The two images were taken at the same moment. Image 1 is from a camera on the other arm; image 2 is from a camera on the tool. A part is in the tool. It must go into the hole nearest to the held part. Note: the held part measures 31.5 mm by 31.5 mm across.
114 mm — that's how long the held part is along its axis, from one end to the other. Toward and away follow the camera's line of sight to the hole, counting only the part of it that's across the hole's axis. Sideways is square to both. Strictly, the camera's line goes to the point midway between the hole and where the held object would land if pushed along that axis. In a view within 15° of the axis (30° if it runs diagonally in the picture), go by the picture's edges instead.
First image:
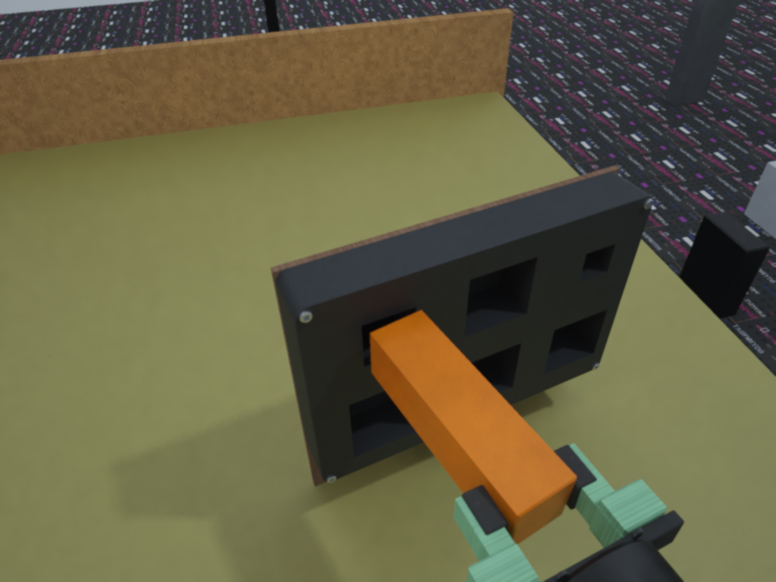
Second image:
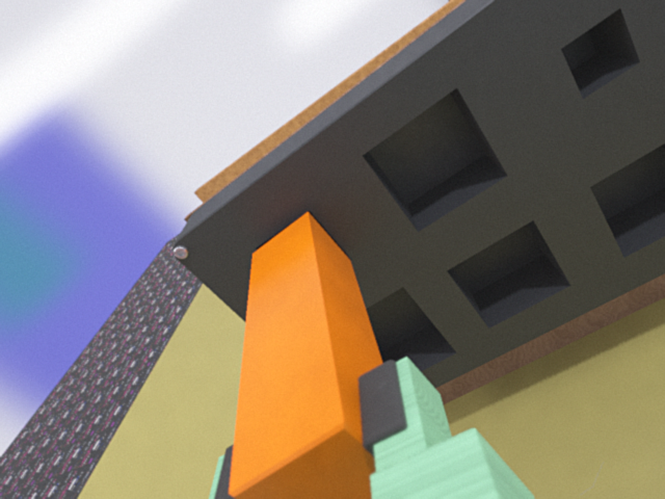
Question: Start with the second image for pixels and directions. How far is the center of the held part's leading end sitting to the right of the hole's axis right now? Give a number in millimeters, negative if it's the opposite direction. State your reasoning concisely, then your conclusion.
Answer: Leading end at x=302, y=256, hole at x=303, y=254
Gap along the axis ≈ 5.4 mm
Pushed straight in, it lands at x=302, y=250
Its miss has a component of 1.4 px to the left
Scale that way ≈ 2.14 px/mm
Offset = 1.4 / 2.14 = 0.7 mm
Final answer: -0.7

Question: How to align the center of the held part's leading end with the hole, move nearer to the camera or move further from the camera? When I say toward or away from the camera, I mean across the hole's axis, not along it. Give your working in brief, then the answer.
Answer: The second image: leading end at x=302, y=256, hole at x=303, y=254
The first image: leading end at x=395, y=340, hole at x=389, y=337
Let g be the gap along the axis, d the offset away from the second image's camera, and s the offset to the right in the second image
s ≈ -0.7 mm
In the second image it looks 1.1 mm out along the axis: 0.51 g + 0.86 d = 1.1
In the first image it looks 3.3 mm out along the axis: 0.78 g + 0.27 d + 0.57 s = 3.3
Solving: g = 5.4 mm, d = -1.9 mm
Final answer: further

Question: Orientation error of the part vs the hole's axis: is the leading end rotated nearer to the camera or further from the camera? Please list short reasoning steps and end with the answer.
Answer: If it were straight, the part would be seen about 31° from end-on
It's seen about 28° from end-on
Its tail end leans 31 - 28 = 3° nearer to the camera, so its leading end points further from the camera
Final answer: further

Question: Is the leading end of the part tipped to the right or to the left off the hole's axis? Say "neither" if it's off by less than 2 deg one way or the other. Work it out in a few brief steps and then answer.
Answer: Leading end at x=302, y=256
50 mm back along its center line: x=309, y=322
If it were straight, that would be at x=295, y=327
The difference has a component of 13.7 px to the right
At about 2.81 px/mm, that's 13.7 / 2.81 = 4.9 mm
Its tail end leans asin(4.9 / 50) = 6° that way, so its leading end points to the left
Final answer: left

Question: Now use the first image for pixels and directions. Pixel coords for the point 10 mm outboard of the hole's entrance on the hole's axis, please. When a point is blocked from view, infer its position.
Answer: x=397, y=349

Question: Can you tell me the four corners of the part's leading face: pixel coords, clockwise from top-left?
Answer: x=370, y=332, x=419, y=310, x=417, y=348, x=372, y=370

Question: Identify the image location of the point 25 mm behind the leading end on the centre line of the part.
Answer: x=421, y=371

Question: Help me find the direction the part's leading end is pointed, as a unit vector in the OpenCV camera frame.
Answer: [-0.52, -0.58, 0.63]

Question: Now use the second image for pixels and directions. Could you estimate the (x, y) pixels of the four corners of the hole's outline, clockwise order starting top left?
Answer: x=255, y=248, x=309, y=210, x=351, y=259, x=298, y=293

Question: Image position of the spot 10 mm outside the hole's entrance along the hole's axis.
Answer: x=302, y=265

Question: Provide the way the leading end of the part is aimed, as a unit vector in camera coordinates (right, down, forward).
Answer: [-0.11, -0.45, 0.88]

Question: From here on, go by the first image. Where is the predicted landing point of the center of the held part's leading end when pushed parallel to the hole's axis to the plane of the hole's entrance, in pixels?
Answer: x=391, y=334

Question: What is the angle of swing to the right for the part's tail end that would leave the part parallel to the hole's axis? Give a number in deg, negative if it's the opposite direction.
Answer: -5
